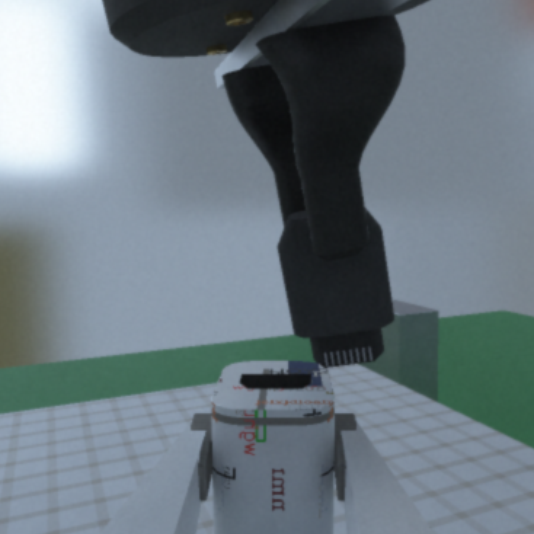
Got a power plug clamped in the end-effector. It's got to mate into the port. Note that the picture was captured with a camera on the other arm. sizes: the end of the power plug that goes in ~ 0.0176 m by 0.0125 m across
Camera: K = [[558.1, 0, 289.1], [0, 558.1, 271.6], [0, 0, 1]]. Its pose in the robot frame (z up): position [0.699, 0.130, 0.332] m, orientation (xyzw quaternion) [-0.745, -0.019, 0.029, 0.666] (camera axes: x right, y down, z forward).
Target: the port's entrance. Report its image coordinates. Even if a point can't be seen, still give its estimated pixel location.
(275, 381)
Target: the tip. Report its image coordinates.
(348, 354)
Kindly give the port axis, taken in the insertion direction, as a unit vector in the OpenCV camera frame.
[0.00, 0.99, 0.11]
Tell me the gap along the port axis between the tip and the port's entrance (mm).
6.4 mm
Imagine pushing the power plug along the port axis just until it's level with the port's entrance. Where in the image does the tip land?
(348, 379)
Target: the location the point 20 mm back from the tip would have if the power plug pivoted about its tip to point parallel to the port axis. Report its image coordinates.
(349, 274)
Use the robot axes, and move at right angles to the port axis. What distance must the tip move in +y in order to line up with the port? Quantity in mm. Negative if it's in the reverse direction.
-2.7
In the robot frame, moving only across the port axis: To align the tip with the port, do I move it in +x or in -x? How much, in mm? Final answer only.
-x, 18.1 mm
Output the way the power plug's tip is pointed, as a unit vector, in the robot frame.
[0.15, 0.16, -0.98]
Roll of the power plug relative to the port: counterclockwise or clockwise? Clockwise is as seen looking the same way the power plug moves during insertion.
Clockwise
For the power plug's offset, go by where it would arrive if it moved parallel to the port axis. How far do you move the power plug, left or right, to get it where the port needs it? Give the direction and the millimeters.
18.1 mm left
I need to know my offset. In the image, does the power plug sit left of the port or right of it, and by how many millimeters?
Right of it, 18.1 mm
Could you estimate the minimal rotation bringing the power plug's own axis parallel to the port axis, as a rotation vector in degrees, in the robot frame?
[-10, 10, 0]
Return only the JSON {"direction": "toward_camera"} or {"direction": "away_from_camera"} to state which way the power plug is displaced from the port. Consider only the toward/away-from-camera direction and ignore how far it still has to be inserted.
{"direction": "away_from_camera"}
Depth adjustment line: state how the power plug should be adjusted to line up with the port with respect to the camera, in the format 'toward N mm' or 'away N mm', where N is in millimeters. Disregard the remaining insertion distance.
toward 2.2 mm
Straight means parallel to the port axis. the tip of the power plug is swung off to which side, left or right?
right
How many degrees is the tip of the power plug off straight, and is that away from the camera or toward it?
9°, away from the camera
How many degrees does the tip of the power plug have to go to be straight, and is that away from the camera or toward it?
9°, toward the camera
